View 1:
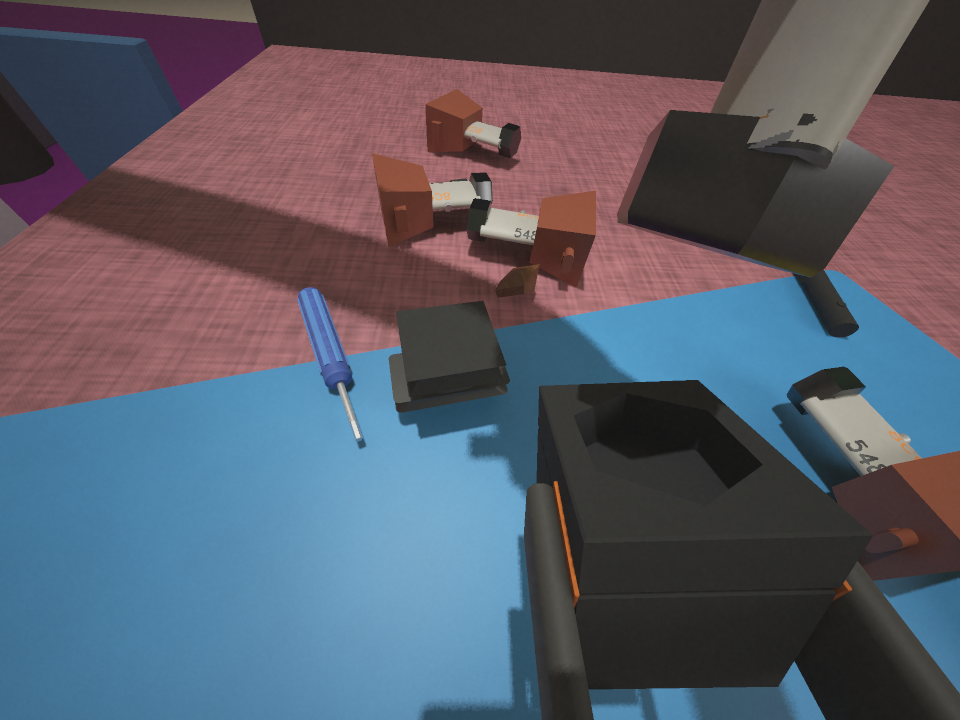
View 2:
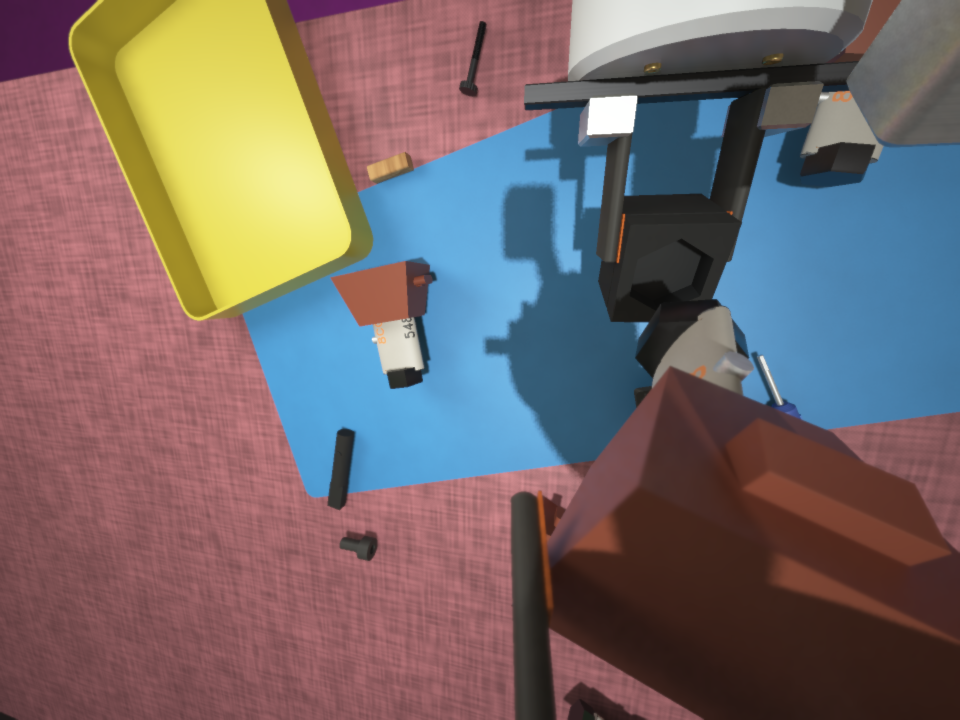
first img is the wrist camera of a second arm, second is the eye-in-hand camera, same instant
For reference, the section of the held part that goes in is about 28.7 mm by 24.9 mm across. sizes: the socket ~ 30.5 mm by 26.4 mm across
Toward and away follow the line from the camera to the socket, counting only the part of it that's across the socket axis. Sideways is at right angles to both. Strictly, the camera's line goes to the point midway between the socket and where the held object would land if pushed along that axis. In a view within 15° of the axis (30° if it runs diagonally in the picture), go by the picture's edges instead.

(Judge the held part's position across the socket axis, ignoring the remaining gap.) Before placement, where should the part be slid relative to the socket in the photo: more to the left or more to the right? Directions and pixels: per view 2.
It should be slid more to the right.

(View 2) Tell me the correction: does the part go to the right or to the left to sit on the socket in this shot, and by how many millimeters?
To the right, 4.2 millimeters

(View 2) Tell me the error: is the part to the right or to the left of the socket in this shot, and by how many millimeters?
To the left, 4.2 millimeters

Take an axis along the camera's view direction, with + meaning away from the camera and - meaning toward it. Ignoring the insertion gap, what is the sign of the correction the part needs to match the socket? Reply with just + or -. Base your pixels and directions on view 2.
-

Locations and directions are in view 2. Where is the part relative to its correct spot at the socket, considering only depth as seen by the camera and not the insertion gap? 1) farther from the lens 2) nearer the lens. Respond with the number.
1

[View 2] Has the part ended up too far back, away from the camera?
Yes

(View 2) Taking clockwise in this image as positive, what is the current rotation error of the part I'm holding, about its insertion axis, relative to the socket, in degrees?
+14°

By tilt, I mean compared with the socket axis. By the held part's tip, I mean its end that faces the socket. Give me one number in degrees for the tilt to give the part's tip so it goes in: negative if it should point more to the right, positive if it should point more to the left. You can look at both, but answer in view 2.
+14°

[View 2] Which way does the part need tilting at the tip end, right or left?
Left

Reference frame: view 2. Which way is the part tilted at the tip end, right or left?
Right
